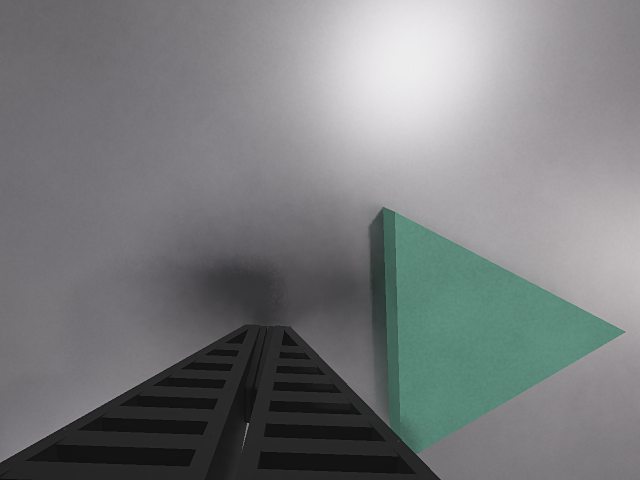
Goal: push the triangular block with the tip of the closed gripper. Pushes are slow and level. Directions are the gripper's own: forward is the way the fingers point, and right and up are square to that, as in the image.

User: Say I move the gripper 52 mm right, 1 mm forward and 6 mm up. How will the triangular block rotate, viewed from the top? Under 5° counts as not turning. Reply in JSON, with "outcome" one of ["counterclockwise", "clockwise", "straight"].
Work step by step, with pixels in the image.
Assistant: The push goes from [267, 340] to [468, 328].
In the image, it goes mostly right.
The center of mass is at [462, 328].
The push's line passes through the center of mass.
Pushing right, through the center of mass, slides it with almost no turn.
Answer: {"outcome": "straight"}

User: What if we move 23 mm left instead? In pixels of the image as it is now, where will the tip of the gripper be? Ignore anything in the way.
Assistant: [179, 336]
